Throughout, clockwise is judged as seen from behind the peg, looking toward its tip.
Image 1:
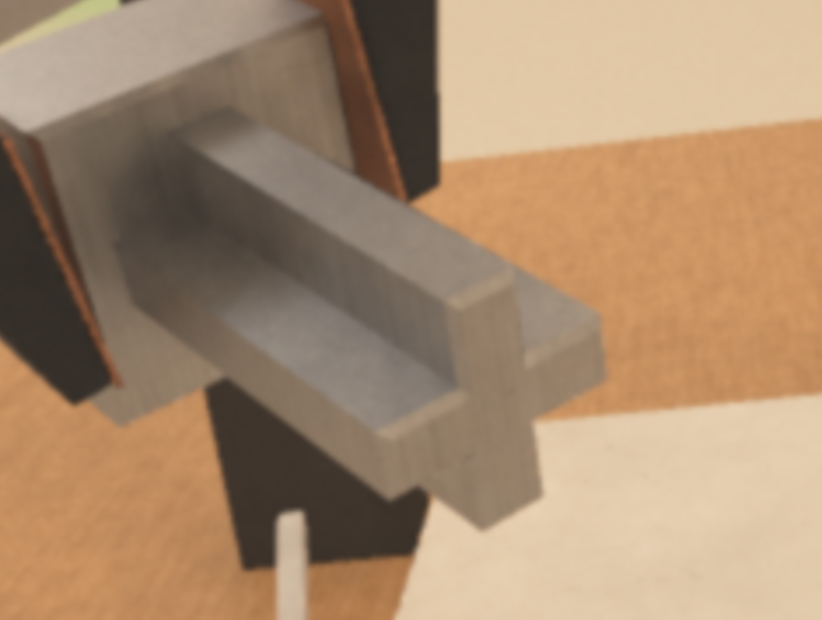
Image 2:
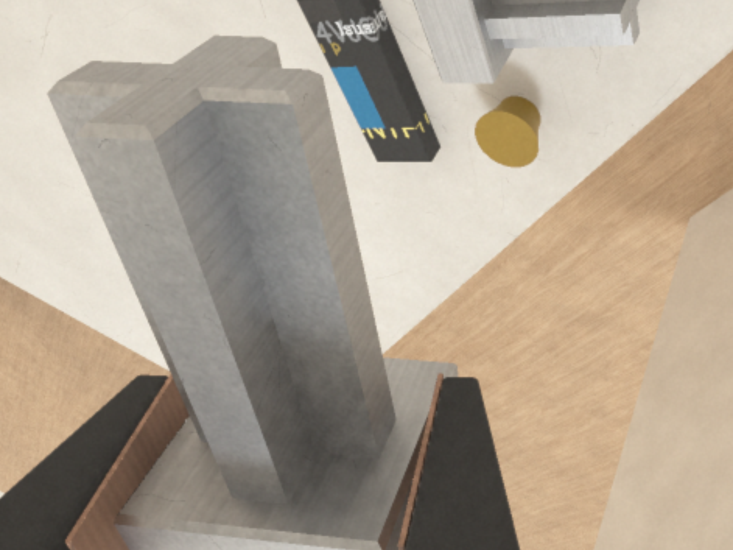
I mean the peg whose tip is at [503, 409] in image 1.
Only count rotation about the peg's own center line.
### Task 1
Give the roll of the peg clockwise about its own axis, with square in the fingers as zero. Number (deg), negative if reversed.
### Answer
-7
